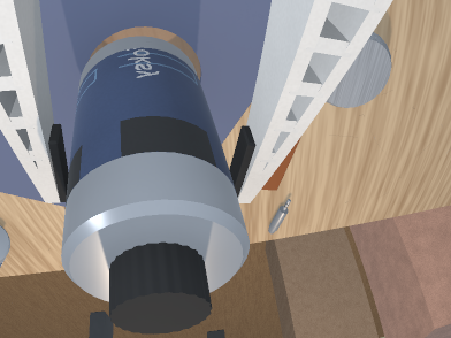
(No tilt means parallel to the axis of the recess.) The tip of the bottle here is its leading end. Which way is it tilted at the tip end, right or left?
left

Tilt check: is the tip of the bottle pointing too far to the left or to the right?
left

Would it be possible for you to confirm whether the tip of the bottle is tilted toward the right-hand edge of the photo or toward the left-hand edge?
It is tilted toward the left-hand edge.

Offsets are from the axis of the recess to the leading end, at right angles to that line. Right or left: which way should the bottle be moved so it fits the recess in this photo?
right
